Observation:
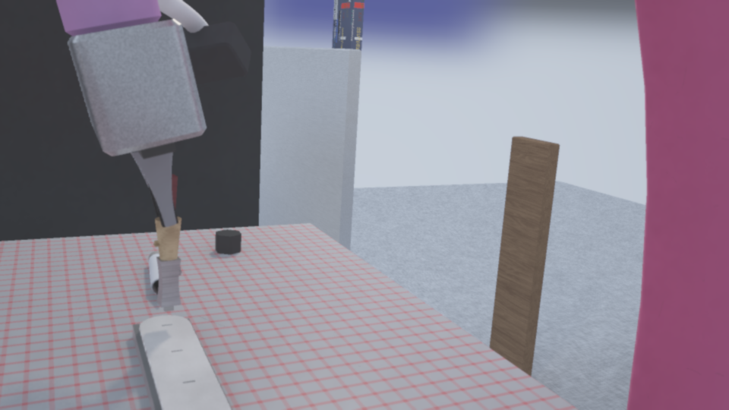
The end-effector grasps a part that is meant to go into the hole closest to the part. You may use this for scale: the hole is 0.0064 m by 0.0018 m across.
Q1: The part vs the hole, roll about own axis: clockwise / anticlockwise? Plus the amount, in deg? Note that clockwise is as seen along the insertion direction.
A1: Hard to tell from this view: somewhere between 28° clockwise and 19° anticlockwise. I'd look again from closer, or from another side.

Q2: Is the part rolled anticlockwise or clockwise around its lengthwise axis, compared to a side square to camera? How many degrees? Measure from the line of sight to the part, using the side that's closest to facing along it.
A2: Unclear from this view: somewhere between 24° clockwise and 23° anticlockwise. I'd look again from closer, or from another side.

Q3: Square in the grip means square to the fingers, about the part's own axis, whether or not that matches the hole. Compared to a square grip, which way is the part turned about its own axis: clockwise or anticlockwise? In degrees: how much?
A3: Can't tell exactly from this view: somewhere between 16° clockwise and 31° anticlockwise. I'd look again from closer, or from another side.

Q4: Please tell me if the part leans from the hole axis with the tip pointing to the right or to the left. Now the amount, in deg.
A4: 0°
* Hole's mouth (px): (166, 325)
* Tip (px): (168, 310)
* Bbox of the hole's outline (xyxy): [161, 323, 172, 326]
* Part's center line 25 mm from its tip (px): (168, 273)
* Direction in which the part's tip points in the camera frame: [-0.05, 0.98, 0.20]
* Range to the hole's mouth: 44.3 cm
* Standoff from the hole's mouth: 10.1 mm
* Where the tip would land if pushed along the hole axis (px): (169, 325)
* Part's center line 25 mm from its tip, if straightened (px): (168, 273)
